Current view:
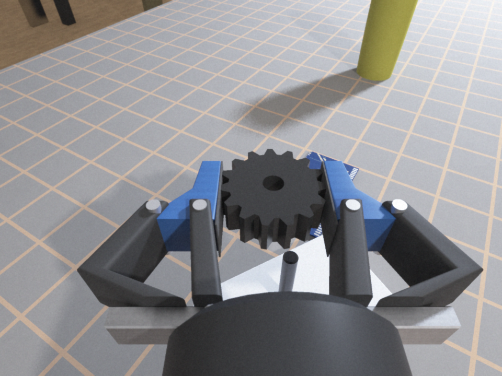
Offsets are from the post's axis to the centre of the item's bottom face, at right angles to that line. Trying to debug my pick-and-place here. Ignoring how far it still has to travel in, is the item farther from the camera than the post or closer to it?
Farther
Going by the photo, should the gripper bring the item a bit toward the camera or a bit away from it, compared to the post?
A bit toward the camera, 2.1 mm.
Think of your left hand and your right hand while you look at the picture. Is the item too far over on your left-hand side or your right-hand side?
It's too far over on the left-hand side.
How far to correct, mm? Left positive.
-10.4 mm
